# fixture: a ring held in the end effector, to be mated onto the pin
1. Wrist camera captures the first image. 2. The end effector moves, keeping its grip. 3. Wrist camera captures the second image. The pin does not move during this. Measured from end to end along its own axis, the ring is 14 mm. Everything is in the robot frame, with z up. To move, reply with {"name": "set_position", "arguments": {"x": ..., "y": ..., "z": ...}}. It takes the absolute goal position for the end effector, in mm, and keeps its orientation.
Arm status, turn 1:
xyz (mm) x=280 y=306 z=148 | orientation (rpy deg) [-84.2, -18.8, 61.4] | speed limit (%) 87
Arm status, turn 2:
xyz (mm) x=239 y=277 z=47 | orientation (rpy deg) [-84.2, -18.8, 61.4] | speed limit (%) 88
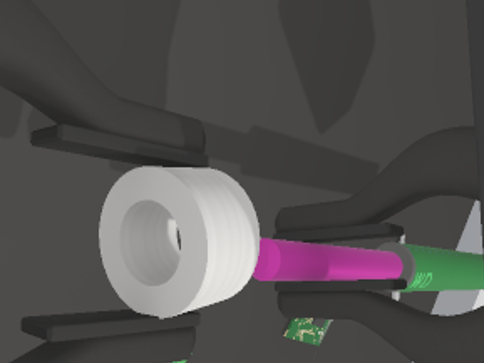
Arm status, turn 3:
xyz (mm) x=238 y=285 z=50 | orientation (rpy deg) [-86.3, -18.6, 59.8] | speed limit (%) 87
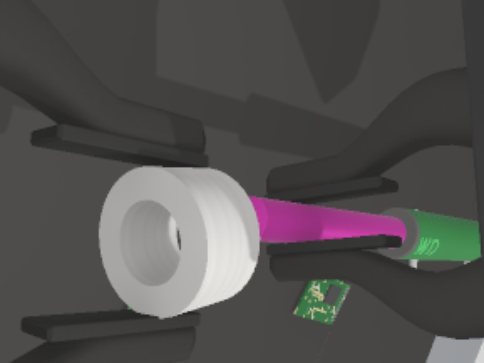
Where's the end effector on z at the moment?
50 mm

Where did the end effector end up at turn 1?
x=280 y=306 z=148

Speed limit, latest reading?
87%
